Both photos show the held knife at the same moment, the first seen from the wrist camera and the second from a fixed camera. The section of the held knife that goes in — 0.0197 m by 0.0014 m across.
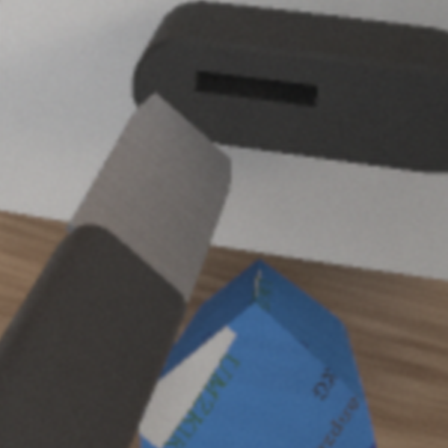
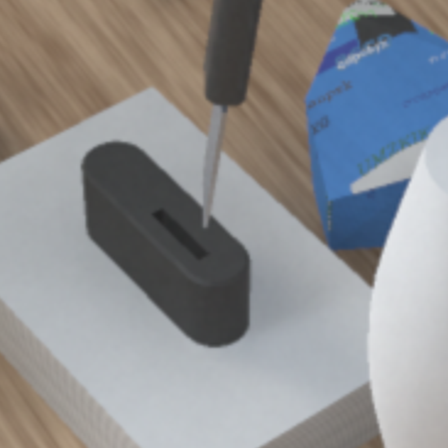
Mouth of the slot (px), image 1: (255, 88)
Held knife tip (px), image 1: (192, 127)
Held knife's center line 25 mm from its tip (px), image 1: (156, 207)
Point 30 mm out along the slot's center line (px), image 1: (239, 154)
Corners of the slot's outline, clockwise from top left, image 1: (195, 70), (318, 85), (315, 107), (193, 91)
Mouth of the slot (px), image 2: (180, 233)
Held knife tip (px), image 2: (204, 205)
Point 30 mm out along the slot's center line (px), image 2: (177, 155)
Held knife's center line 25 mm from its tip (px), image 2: (215, 136)
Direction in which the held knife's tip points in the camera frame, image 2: [-0.14, 0.64, 0.76]
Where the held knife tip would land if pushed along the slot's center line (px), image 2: (205, 249)
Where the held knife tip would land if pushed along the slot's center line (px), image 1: (205, 92)
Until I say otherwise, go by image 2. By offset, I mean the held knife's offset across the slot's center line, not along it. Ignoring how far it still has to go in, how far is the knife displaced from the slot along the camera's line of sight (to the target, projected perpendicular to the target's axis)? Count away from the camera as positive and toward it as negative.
-6.2 mm
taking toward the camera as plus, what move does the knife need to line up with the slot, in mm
-6.2 mm
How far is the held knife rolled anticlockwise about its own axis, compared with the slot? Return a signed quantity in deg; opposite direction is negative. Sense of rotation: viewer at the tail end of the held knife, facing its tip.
-35.8
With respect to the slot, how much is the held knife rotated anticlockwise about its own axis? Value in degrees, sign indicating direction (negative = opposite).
-35.8
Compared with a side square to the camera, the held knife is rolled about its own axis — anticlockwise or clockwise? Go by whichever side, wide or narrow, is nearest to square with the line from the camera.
Anticlockwise
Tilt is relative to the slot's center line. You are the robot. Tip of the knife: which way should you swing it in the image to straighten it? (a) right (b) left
a
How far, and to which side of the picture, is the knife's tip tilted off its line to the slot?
7.4° to the left
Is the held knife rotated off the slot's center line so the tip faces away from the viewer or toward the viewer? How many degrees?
Toward, 1.0 degrees
